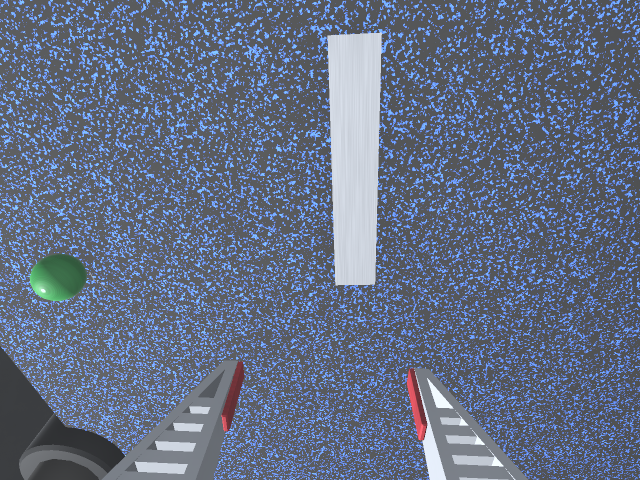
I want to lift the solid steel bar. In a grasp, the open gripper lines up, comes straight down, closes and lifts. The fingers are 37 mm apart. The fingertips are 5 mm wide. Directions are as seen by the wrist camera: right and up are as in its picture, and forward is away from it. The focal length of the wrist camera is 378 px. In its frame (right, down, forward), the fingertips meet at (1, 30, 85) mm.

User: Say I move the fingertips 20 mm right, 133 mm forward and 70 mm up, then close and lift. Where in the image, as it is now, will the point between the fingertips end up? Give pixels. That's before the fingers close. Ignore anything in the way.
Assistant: (356, 171)

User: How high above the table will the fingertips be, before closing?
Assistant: 5 mm

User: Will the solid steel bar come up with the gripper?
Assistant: Yes.

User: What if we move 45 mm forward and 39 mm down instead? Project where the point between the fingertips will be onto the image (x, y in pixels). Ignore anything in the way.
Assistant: (323, 440)

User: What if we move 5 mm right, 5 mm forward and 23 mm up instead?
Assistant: (346, 266)
